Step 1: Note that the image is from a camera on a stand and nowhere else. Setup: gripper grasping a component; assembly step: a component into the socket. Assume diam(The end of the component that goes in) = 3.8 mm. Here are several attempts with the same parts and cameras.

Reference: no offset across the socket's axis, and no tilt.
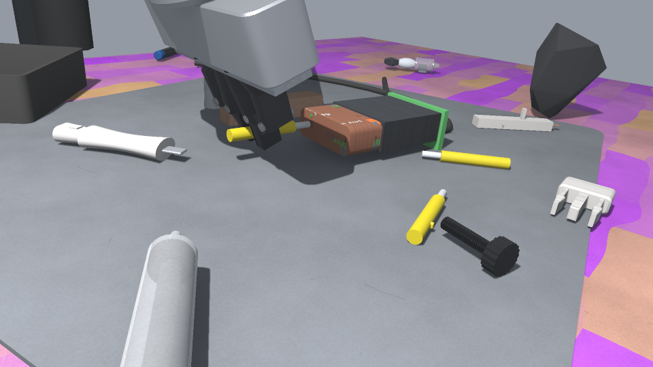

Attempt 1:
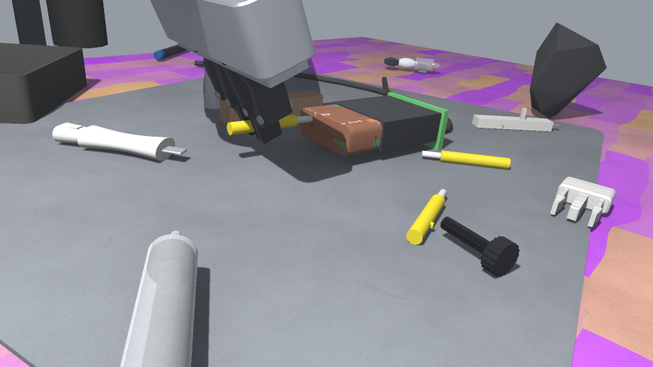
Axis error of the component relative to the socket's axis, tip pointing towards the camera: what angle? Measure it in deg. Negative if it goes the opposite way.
2.2
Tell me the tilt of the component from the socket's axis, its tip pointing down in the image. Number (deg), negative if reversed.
0.4
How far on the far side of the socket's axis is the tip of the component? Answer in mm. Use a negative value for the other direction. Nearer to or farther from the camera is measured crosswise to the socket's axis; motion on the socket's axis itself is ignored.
-2
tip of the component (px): [310, 118]
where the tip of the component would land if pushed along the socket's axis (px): [311, 118]
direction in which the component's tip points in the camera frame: [0.81, -0.18, 0.56]

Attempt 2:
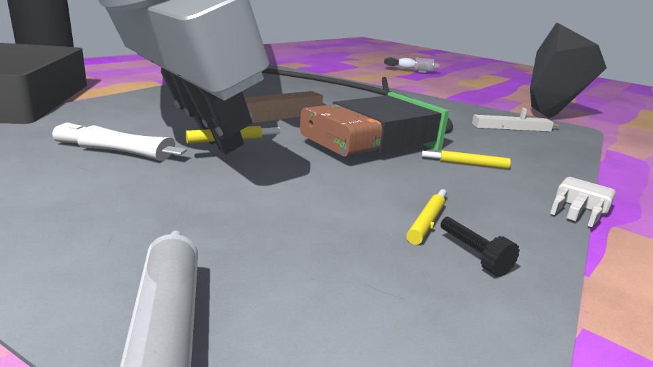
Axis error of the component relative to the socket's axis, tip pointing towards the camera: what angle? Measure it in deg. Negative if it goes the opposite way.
12.5
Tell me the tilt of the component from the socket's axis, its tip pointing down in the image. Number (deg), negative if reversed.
4.0
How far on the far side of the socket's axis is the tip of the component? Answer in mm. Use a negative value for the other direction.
3
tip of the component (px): [279, 130]
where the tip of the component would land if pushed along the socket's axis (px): [308, 126]
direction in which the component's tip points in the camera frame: [0.91, -0.12, 0.41]

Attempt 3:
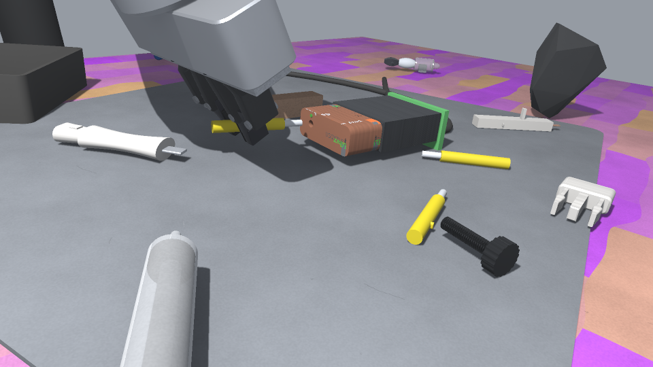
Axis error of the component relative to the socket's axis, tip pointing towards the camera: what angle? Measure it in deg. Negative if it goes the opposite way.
13.6
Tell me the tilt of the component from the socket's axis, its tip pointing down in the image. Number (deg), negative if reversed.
5.2
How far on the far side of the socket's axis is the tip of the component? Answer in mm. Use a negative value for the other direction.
0
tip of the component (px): [301, 122]
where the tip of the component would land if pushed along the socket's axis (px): [310, 121]
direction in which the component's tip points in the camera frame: [0.92, -0.09, 0.39]

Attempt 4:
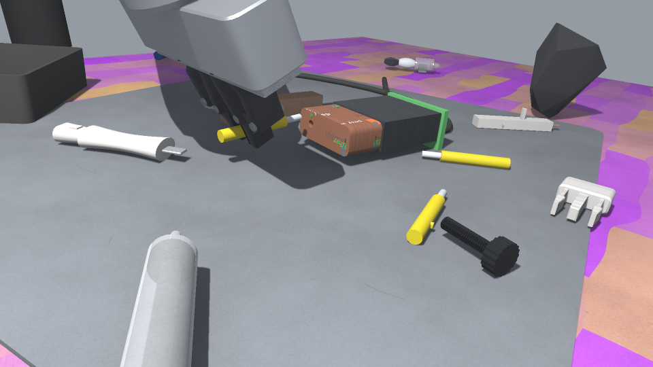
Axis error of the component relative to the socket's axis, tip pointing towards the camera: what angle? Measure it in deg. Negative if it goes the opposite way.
-0.9
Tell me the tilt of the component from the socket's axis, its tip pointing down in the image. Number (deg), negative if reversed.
-5.1
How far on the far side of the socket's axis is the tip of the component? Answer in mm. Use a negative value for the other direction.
-1
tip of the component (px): [299, 116]
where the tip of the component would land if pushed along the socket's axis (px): [310, 115]
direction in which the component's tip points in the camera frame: [0.76, -0.28, 0.58]

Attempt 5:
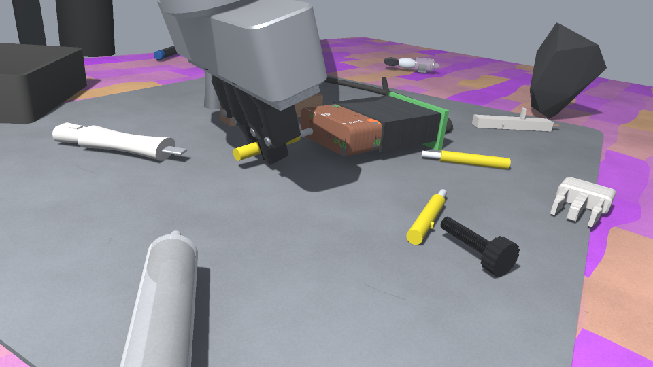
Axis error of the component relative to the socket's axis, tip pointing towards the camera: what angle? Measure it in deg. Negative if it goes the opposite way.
-3.4
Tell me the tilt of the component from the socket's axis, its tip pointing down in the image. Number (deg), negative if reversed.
-7.0
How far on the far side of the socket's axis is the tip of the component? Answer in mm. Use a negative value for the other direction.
-2
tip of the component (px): [310, 130]
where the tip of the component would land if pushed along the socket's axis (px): [314, 130]
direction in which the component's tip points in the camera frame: [0.73, -0.31, 0.61]

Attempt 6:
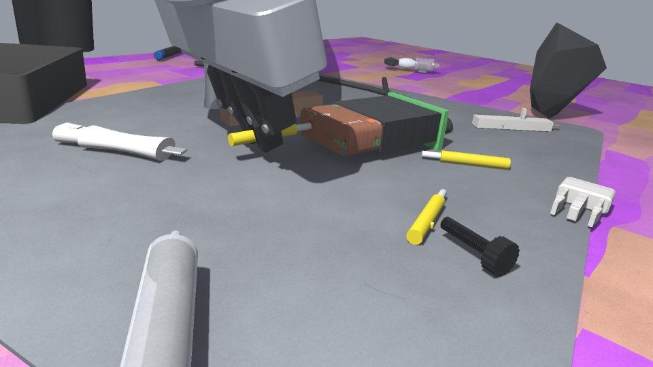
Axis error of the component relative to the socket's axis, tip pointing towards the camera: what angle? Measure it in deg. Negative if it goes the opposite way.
1.1
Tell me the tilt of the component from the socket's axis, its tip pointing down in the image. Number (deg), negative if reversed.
-1.4
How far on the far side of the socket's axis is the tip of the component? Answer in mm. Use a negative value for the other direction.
0
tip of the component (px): [309, 125]
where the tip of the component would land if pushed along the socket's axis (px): [310, 125]
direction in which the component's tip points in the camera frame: [0.79, -0.22, 0.57]

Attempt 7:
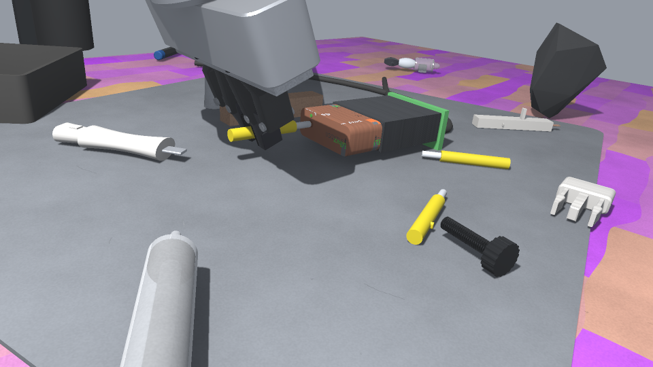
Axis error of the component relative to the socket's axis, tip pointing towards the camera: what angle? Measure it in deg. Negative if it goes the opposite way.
0.0
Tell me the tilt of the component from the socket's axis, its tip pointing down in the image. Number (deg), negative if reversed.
0.0
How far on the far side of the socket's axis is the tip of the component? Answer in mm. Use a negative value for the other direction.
0
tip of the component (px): [309, 123]
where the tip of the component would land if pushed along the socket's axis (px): [310, 123]
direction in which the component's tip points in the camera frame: [0.79, -0.19, 0.59]
